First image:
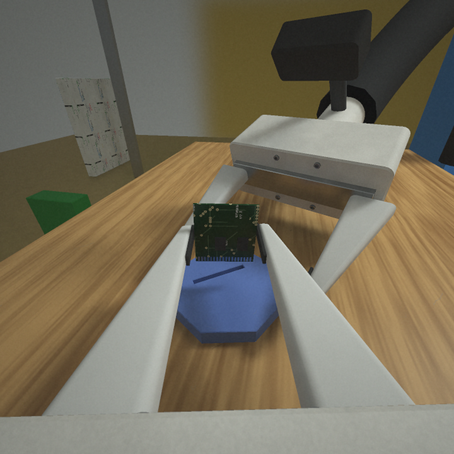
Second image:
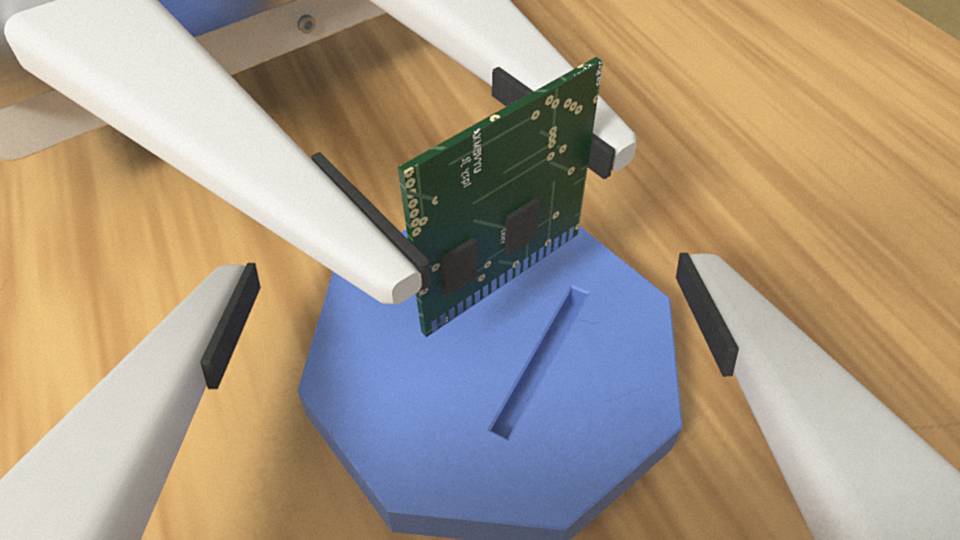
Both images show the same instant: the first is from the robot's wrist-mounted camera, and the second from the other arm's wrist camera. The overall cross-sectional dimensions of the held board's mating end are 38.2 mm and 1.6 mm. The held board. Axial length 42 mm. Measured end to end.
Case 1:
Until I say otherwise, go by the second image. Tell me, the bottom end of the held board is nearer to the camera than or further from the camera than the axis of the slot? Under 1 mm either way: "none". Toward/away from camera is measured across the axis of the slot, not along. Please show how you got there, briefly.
The second image: lower end at (503, 281), slot at (542, 356)
The first image: lower end at (224, 260), slot at (219, 273)
Let g be the gap along the axis, d the offset away from the second image's camera, and s the offset to the right in the second image
s ≈ -9.4 mm
In the second image it looks 12.9 mm out along the axis: 0.55 g + 0.83 d + 0.05 s = 12.9
In the first image it looks 8.1 mm out along the axis: 0.73 g - 0.45 d + 0.52 s = 8.1
Solving: g = 19.7 mm, d = 3.1 mm
Answer: further

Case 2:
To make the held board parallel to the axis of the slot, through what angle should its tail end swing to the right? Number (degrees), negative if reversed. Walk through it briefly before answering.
Lower end at (503, 281)
30 mm back along its center line: (505, 169)
If it were straight, that would be at (510, 164)
The difference has a component of 4.5 px to the left
At about 6.26 px/mm, that's 4.5 / 6.26 = 0.7 mm
Its tail end leans asin(0.7 / 30) = 1° that way, so its lower end points to the right
Answer: 1

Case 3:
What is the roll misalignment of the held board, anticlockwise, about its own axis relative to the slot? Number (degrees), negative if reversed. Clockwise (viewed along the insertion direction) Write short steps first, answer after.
Across its lower end, its midline runs from (424, 335) to (574, 233)
Matched to the slot, that would run from (455, 357) to (544, 216)
So it's rolled about 23° clockwise
Answer: -23

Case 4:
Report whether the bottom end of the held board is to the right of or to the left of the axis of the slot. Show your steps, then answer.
Lower end at (503, 281), slot at (542, 356)
Gap along the axis ≈ 19.7 mm
Pushed straight in, it lands at (499, 339)
Its miss has a component of 44.5 px to the left
Scale that way ≈ 4.74 px/mm
Offset = 44.5 / 4.74 = 9.4 mm
Answer: left

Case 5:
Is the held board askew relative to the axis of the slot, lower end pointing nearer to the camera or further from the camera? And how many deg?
further, 2°

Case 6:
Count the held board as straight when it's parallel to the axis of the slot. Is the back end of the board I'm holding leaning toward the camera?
Yes.
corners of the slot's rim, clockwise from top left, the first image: (192, 280), (242, 264), (244, 267), (193, 283)
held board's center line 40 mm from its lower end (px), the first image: (226, 207)
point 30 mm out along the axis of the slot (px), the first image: (217, 240)
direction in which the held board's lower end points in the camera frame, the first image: [-0.03, 0.85, 0.52]
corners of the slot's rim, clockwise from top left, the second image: (572, 286), (587, 292), (507, 437), (490, 429)
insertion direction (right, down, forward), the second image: [-0.01, 0.64, 0.77]
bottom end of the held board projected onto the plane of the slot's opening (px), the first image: (225, 282)

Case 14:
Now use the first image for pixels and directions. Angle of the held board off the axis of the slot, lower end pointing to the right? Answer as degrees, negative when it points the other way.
-3

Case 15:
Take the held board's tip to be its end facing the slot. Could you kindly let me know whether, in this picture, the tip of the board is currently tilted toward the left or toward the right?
The tip is tilted toward the left.

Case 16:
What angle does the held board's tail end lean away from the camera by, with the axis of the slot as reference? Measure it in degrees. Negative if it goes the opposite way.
1
